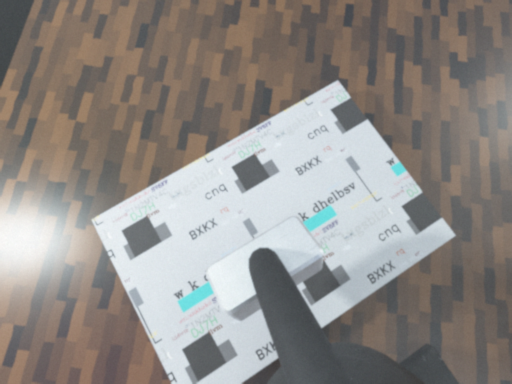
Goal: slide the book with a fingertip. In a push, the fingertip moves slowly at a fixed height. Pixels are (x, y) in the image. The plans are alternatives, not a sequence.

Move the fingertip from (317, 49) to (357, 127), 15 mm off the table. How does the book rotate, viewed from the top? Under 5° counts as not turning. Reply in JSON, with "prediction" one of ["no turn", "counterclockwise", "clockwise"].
{"prediction": "clockwise"}

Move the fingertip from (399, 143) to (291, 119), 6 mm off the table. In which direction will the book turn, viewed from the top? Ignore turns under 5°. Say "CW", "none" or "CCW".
CCW

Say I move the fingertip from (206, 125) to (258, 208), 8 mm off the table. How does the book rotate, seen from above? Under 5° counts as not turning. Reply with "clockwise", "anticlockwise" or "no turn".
no turn
